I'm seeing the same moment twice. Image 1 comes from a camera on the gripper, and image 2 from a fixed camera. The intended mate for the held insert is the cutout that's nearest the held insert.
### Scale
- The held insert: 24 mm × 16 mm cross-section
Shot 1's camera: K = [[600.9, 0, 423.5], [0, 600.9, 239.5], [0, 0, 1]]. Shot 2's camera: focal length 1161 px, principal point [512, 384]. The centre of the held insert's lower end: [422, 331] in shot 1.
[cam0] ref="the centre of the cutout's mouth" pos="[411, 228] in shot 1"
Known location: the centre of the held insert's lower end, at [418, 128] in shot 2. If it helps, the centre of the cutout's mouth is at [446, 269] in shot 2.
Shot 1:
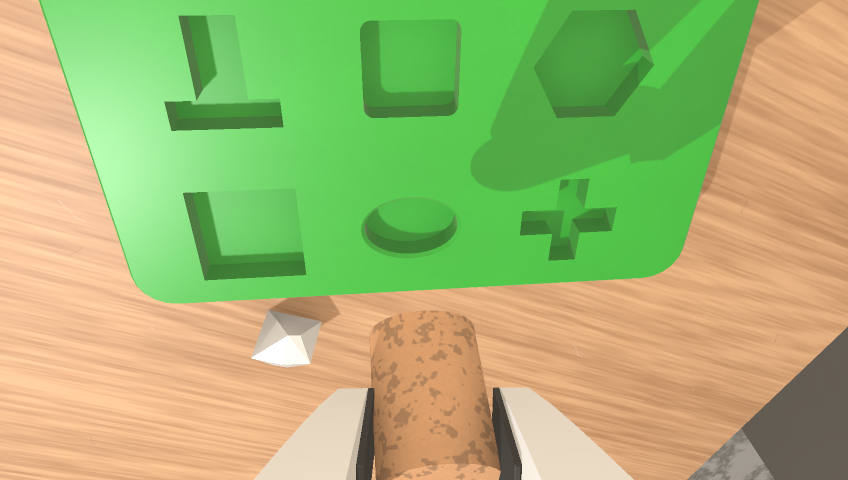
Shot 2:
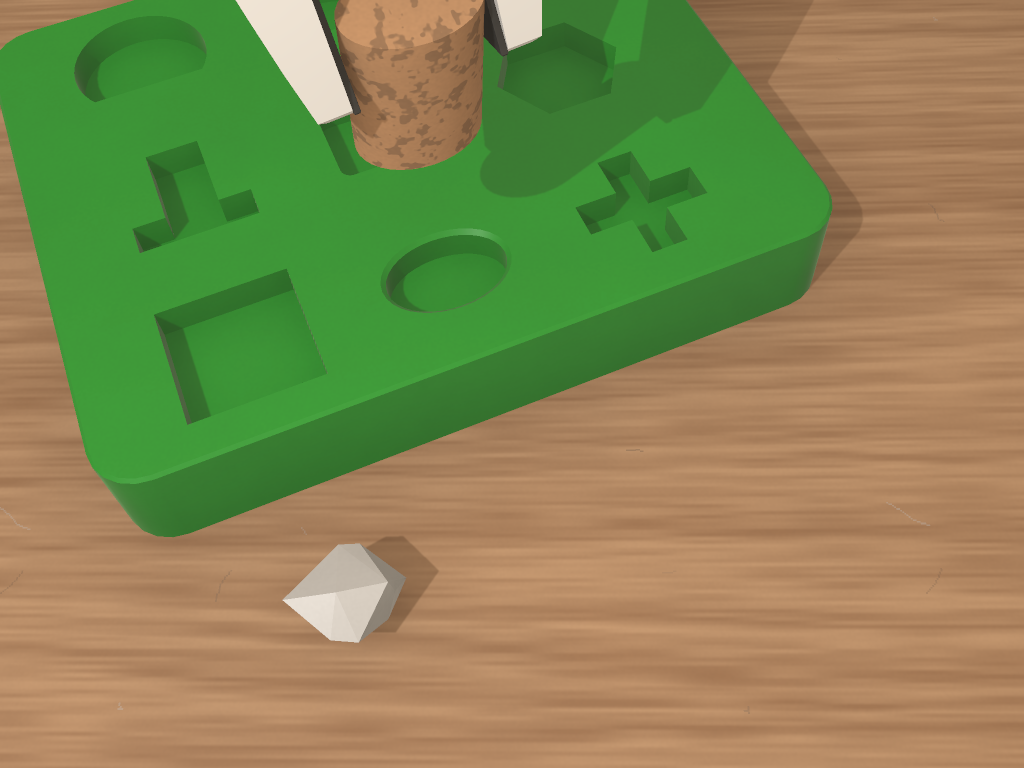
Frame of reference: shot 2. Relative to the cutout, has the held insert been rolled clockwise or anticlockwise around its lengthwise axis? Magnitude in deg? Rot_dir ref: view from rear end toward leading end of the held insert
0.0°
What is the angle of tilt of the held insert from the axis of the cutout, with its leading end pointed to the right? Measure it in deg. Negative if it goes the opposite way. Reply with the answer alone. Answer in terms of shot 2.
-3.1
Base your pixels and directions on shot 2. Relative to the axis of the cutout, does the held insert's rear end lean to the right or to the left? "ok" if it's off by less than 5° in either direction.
ok
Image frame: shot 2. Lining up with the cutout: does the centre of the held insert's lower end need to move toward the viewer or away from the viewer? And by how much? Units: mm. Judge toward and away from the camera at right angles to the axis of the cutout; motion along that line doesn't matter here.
0.5 mm away
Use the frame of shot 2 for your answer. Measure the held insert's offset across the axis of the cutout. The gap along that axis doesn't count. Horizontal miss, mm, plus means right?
-1.0 mm
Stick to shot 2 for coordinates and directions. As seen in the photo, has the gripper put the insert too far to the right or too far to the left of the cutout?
It has put it too far to the left.
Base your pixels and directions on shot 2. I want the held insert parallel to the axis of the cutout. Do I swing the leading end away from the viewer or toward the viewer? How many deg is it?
11.5° toward
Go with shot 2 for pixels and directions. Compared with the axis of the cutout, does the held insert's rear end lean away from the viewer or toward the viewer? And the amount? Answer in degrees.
11.5° toward
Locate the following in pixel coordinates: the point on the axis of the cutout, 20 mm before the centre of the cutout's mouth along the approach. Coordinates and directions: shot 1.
[417, 270]
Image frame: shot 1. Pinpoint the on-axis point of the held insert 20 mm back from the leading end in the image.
[431, 412]
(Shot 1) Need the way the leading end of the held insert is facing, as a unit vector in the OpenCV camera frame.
[-0.10, -0.72, 0.69]
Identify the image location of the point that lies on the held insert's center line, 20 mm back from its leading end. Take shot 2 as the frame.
[413, 60]
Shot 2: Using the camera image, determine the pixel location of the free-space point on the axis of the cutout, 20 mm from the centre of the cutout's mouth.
[436, 208]
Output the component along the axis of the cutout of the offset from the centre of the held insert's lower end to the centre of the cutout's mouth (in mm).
42.8
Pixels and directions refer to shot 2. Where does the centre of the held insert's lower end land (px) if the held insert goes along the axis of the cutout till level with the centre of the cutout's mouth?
[441, 272]
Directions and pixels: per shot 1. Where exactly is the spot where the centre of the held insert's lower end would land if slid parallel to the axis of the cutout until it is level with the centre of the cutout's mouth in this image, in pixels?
[407, 229]
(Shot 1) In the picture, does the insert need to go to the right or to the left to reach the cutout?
It needs to go to the right.
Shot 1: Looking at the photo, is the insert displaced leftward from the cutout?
Yes
